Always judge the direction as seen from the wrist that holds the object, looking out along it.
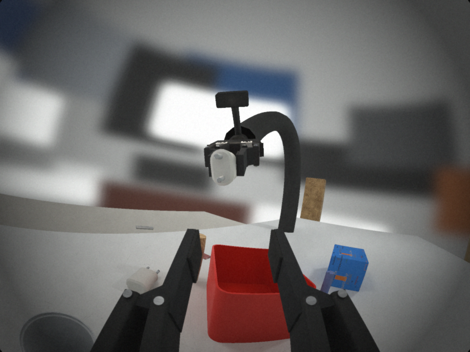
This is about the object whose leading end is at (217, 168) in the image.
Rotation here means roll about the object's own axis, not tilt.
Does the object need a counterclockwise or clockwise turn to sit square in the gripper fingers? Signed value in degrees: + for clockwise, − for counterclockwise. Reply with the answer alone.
-5
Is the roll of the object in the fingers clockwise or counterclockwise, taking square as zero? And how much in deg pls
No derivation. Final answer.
Clockwise, 5°
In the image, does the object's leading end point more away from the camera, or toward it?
Toward
